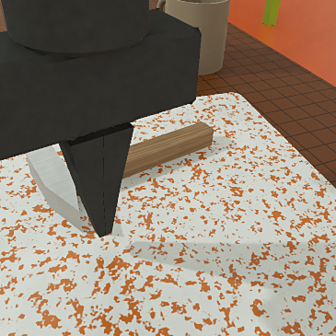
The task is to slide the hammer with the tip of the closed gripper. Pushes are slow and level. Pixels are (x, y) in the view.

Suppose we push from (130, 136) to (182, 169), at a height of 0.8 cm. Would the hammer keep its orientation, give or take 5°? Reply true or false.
false
